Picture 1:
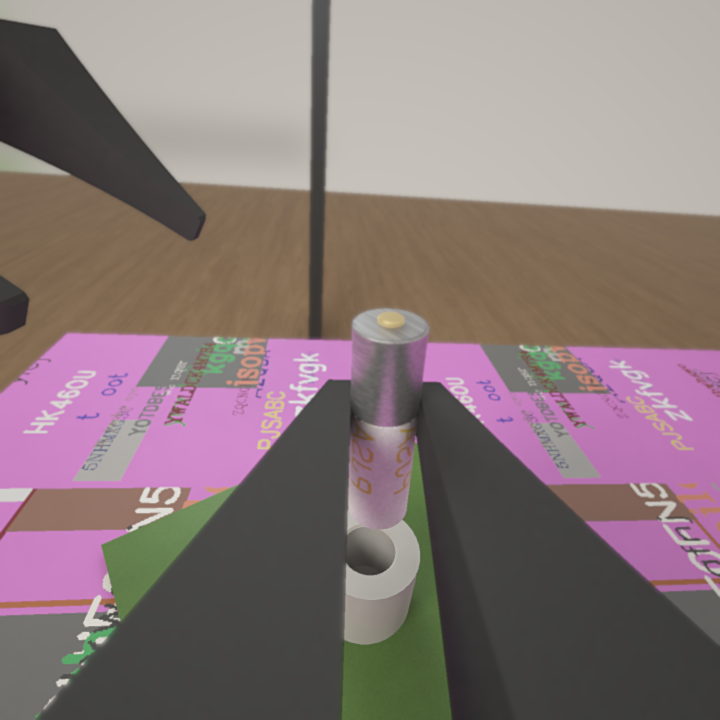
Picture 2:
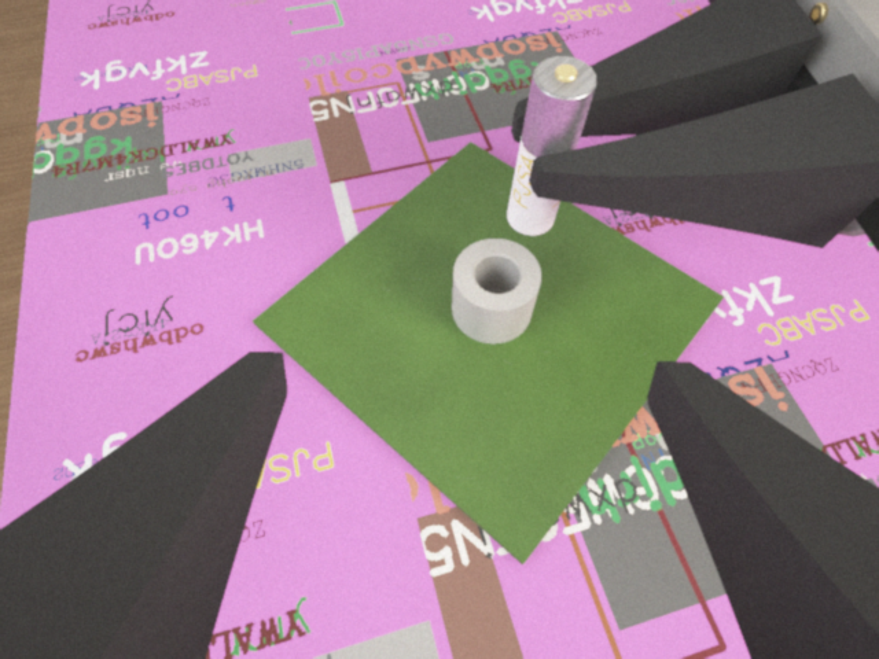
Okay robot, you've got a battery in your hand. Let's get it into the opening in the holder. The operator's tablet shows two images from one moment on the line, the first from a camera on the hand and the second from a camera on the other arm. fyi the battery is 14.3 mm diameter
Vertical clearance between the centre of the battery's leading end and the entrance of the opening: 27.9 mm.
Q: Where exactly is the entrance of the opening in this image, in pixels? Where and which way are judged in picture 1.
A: (368, 548)

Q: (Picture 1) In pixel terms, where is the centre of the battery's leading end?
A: (377, 505)

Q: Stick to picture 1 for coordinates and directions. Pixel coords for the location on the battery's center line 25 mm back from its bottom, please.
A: (383, 427)

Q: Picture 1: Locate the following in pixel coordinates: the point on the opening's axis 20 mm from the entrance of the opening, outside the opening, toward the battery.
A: (374, 502)

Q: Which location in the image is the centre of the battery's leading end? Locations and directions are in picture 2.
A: (530, 217)

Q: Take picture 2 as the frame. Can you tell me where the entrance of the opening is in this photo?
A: (497, 273)

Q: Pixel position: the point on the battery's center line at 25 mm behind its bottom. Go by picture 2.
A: (545, 157)

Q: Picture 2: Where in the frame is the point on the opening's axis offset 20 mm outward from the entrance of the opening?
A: (503, 236)

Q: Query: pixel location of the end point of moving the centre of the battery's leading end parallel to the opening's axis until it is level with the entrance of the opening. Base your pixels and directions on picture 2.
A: (518, 270)

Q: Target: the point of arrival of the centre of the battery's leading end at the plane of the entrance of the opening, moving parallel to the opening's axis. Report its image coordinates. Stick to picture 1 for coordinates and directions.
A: (368, 572)

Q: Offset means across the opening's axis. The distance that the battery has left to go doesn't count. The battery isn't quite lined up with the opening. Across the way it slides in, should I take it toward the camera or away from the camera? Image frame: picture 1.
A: away

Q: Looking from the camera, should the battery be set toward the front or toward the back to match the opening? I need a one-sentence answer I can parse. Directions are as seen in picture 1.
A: It should be set toward the back.
